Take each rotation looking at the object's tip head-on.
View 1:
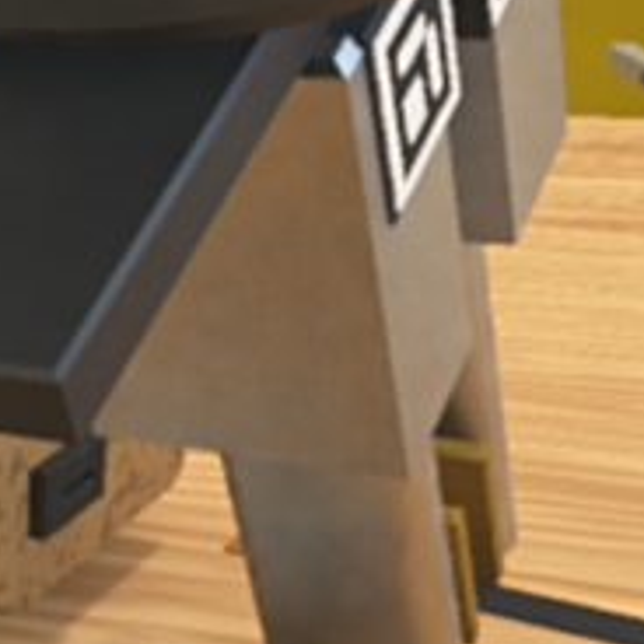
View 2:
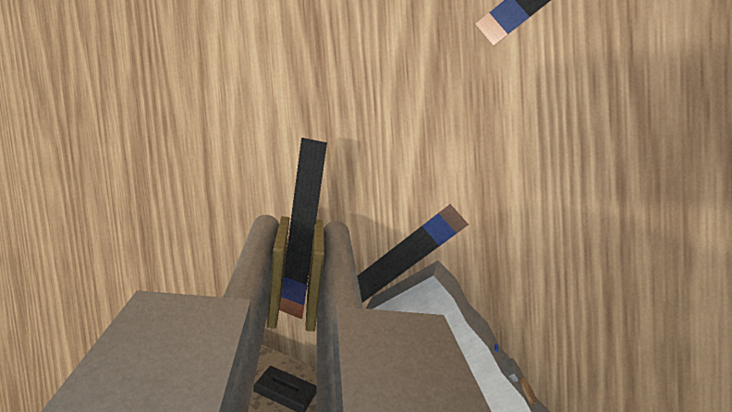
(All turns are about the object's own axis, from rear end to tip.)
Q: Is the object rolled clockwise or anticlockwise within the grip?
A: anticlockwise

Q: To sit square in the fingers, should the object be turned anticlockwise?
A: no
